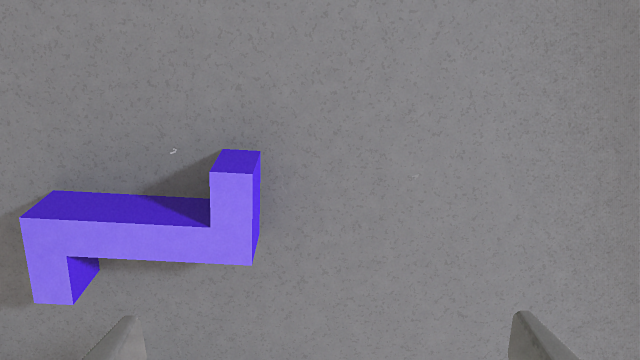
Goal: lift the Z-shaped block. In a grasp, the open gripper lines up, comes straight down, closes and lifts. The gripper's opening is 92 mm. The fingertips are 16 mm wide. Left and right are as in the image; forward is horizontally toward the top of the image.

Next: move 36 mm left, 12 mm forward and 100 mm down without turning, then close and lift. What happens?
It's held firmly, and lifts cleanly.

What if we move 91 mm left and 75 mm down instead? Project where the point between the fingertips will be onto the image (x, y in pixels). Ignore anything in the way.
(91, 209)

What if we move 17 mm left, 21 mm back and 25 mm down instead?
(270, 338)
